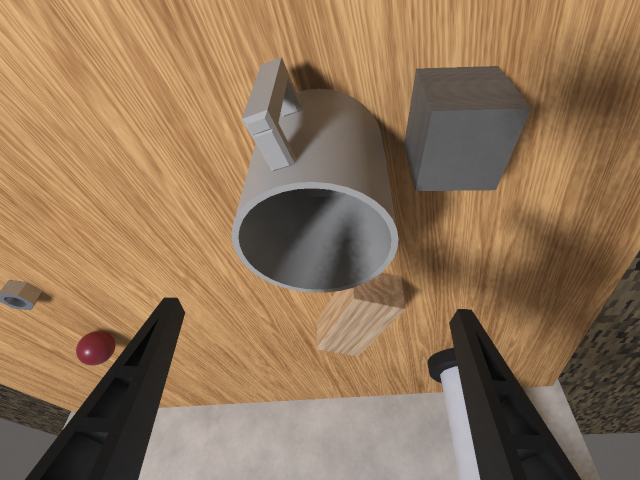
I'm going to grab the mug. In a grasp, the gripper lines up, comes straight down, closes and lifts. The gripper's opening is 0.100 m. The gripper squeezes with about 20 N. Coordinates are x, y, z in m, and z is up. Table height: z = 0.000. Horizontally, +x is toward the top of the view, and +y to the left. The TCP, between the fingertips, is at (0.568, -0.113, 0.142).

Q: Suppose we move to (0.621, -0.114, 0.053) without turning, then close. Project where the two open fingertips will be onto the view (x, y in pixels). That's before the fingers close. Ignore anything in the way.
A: (209, 58) and (444, 67)

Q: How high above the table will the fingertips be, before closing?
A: 0.053 m

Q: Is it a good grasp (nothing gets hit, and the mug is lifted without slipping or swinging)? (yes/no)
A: no

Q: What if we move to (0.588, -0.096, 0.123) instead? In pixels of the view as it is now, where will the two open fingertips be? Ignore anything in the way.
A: (134, 229) and (410, 240)

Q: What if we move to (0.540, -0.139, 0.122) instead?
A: (267, 301) and (482, 310)

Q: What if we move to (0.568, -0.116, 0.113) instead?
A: (210, 246) and (446, 255)

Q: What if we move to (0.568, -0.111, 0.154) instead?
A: (164, 337) and (455, 349)
